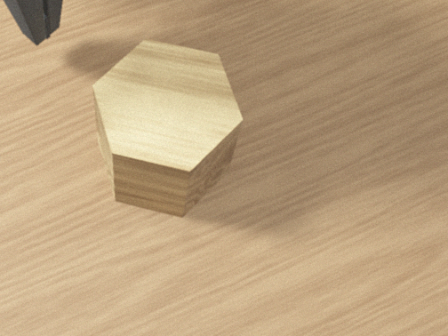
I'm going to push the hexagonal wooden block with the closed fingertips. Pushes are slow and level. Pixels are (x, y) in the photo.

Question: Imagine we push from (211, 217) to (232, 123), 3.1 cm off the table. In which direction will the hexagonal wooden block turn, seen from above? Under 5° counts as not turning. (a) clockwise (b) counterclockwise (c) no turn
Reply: b

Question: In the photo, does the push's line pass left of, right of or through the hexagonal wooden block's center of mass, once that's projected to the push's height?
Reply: Right of it

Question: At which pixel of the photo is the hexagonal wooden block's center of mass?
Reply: (164, 131)
